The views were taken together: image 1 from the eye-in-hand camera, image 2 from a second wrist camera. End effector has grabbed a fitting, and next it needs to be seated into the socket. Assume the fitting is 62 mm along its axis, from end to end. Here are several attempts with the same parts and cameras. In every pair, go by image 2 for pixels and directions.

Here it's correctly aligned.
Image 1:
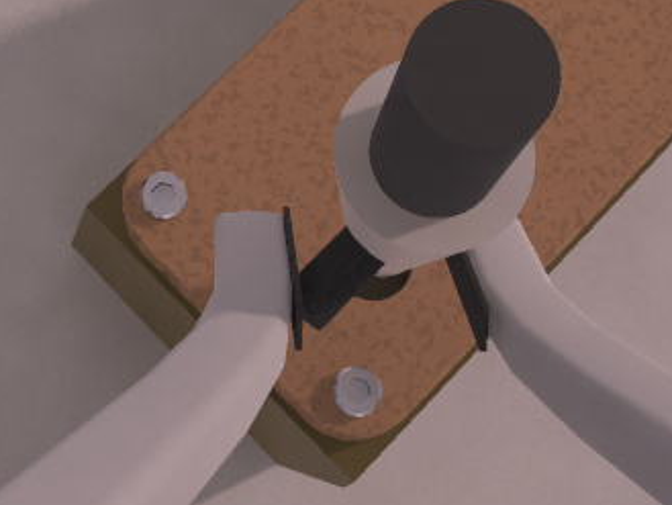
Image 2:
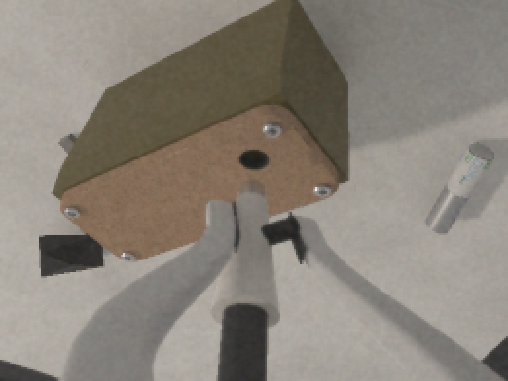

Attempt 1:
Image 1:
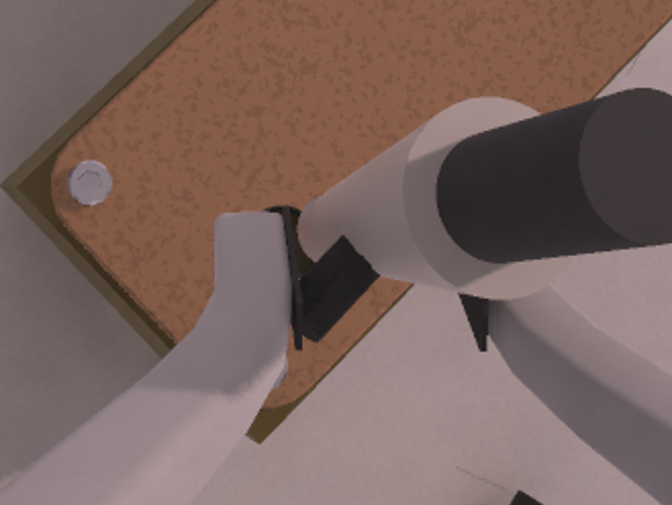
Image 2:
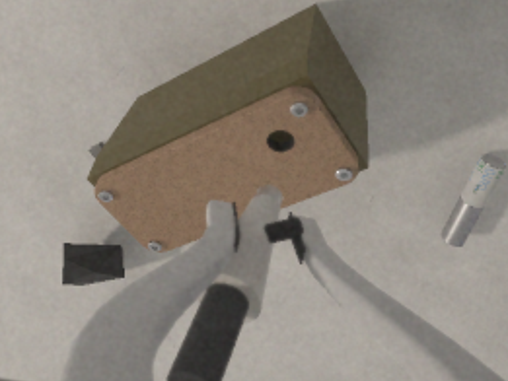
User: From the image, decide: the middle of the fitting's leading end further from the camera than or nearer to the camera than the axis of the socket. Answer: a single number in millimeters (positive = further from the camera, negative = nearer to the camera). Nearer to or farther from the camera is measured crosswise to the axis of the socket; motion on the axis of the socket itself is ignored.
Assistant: -0.9
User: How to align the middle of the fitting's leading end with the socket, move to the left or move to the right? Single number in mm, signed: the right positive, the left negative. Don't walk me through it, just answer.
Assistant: +2.2
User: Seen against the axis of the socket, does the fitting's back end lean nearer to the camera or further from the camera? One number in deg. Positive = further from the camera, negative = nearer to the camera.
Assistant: -3
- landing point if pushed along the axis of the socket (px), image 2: (273, 138)
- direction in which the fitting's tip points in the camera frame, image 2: [0.34, -0.53, 0.78]
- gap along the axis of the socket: 25.7 mm
